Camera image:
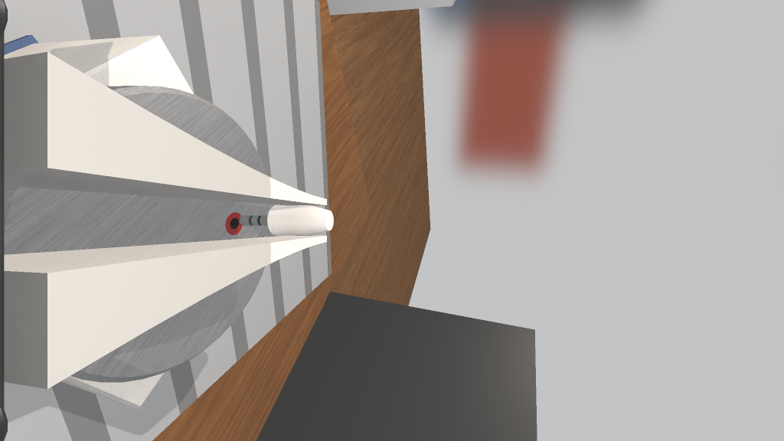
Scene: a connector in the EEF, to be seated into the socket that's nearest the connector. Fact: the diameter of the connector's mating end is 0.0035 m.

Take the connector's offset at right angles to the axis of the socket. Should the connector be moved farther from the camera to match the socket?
Yes

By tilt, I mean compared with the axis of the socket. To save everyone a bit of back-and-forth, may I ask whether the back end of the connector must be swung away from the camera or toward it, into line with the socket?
Toward

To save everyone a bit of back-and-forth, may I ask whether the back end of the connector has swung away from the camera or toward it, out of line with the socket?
Away

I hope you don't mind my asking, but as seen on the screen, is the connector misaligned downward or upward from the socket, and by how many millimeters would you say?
Upward, 1 mm

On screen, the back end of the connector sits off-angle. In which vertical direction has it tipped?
Up

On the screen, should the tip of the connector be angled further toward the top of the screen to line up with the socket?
Yes
